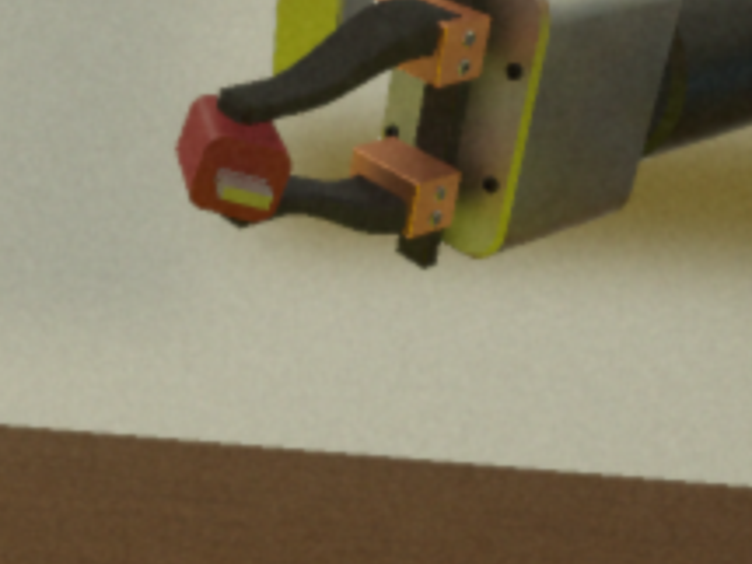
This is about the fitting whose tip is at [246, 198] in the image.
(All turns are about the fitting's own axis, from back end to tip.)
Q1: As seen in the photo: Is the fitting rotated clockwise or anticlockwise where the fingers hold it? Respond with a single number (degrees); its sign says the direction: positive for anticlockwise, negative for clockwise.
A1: -14
